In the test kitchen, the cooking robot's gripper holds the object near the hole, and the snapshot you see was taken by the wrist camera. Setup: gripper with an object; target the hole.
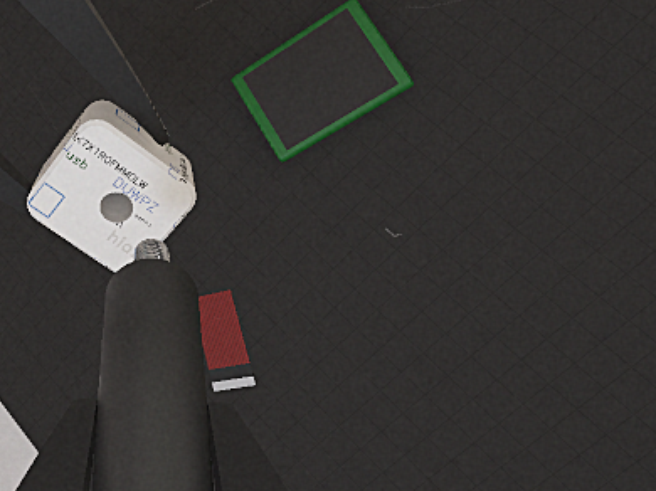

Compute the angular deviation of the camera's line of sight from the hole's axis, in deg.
23.9 degrees

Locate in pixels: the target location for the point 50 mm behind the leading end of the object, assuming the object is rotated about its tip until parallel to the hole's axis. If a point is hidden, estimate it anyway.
x=151, y=369

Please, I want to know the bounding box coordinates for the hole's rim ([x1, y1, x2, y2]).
[99, 192, 133, 222]

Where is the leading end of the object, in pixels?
x=151, y=253

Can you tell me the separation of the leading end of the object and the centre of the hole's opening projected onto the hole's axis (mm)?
26.3 mm

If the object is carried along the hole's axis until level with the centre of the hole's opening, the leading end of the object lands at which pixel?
x=151, y=214

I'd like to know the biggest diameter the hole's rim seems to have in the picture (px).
34 px

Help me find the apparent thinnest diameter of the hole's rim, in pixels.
31 px

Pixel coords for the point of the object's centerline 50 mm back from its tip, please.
x=151, y=369

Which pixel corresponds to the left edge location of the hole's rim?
x=99, y=206

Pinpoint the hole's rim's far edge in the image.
x=115, y=222

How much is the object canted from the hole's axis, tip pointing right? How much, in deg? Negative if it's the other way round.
-0.1

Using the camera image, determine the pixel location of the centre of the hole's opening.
x=116, y=207

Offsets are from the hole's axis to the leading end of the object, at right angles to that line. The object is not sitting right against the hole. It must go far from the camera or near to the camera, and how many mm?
Near to the camera, by 1.6 mm.

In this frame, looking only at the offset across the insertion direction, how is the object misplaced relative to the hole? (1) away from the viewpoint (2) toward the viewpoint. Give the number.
1

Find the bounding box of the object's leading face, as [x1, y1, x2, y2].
[134, 238, 168, 268]
